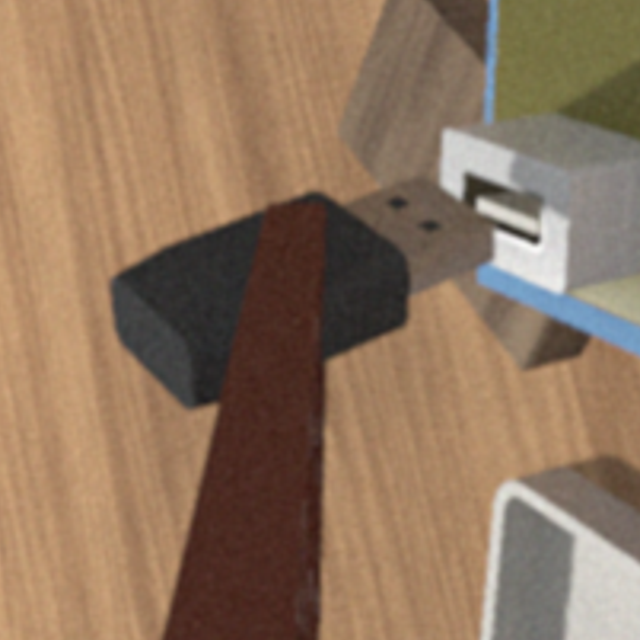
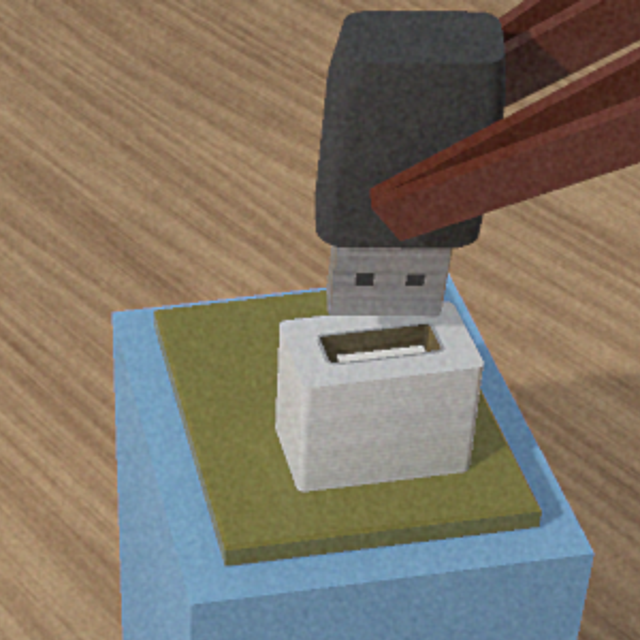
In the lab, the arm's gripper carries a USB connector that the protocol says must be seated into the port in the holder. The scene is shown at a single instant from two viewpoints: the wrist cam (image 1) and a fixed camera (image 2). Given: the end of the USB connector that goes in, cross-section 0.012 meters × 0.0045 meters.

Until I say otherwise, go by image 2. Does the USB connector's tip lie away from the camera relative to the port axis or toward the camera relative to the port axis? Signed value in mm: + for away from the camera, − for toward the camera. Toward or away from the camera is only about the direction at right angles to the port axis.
0
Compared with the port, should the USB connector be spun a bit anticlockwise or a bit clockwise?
anticlockwise
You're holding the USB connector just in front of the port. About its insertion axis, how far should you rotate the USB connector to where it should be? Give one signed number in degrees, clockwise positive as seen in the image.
-11°
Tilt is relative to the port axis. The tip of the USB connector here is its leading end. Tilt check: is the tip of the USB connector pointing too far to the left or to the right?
left
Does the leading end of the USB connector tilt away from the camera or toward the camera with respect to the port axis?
Away
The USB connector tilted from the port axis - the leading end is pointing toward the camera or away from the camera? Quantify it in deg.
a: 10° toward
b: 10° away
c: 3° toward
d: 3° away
b
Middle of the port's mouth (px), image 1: (501, 208)
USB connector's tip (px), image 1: (458, 215)
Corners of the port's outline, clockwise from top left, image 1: (463, 169), (543, 199), (540, 248), (461, 216)
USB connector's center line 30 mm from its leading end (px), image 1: (201, 321)
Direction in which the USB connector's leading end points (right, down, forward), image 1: [0.80, -0.25, 0.55]
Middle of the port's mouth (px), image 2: (380, 343)
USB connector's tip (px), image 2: (382, 302)
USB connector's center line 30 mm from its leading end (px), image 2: (416, 81)
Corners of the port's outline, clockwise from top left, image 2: (318, 336), (429, 323), (442, 350), (329, 363)
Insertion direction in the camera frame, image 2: [0.05, 0.75, 0.66]
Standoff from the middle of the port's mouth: 6 mm
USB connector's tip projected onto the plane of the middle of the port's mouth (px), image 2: (379, 343)
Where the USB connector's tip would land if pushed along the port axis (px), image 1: (500, 207)
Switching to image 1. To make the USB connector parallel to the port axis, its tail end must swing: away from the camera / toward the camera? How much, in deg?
Toward, 5°
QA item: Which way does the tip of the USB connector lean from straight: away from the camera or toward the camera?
The tip leans 5° toward the camera.
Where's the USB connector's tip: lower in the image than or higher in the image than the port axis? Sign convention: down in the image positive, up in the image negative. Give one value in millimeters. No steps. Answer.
0
